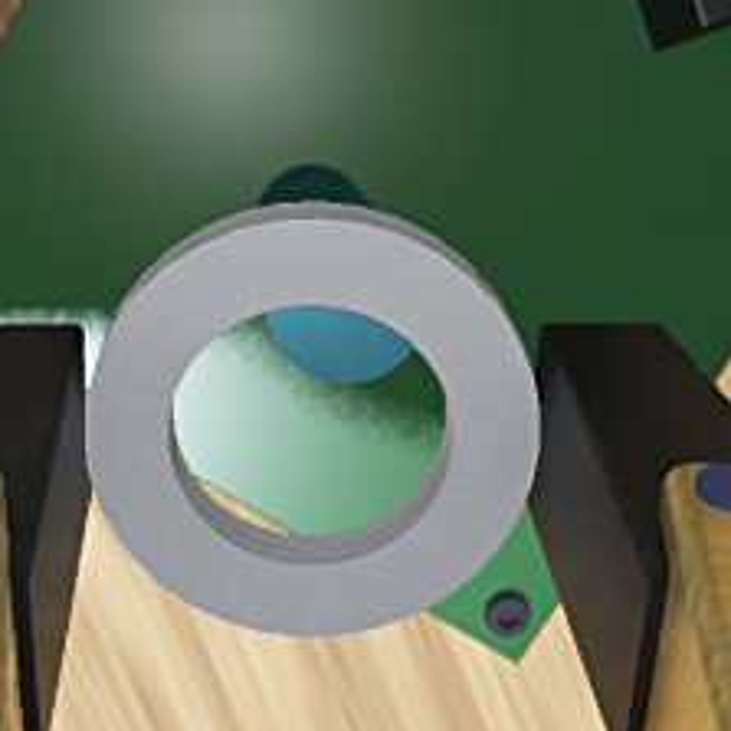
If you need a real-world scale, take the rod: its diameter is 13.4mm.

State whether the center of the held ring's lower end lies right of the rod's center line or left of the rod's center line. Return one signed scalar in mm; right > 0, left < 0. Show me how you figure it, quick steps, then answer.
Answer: Leading end at [309, 413], rod at [347, 303]
Gap along the axis ≈ 9.7 mm
Pushed straight on, it lands at [303, 383]
Its miss has a component of 42.4 px left
Scale that way ≈ 12.14 px/mm
Offset = 42.4 / 12.14 = 3.5 mm
Answer: -3.5
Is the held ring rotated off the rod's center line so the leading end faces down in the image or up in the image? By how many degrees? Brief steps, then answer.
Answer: Leading end at [309, 413]
10 mm back along its center line: [310, 468]
If it were straight, that would be at [316, 449]
The difference has a component of 19.6 px down in the image
At about 13.82 px/mm, that's 19.6 / 13.82 = 1.4 mm
Its tail end leans asin(1.4 / 10) = 8° that way, so its leading end points up in the image
Answer: 8° up
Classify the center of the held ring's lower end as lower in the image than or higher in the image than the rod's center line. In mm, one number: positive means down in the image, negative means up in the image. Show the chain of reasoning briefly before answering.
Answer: Leading end at [309, 413], rod at [347, 303]
Gap along the axis ≈ 9.7 mm
Pushed straight on, it lands at [303, 383]
Its miss has a component of 79.9 px down in the image
Scale that way ≈ 11.89 px/mm
Offset = 79.9 / 11.89 = 6.7 mm
Answer: 6.7
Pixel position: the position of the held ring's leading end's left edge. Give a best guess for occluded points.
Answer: [93, 409]
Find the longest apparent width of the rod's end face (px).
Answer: 165
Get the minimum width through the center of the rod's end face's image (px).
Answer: 160
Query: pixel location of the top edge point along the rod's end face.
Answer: [348, 222]
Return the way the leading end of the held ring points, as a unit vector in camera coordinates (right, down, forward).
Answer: [0.04, -0.36, 0.93]
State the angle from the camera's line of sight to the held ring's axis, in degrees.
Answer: 23
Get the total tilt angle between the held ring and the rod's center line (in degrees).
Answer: 8
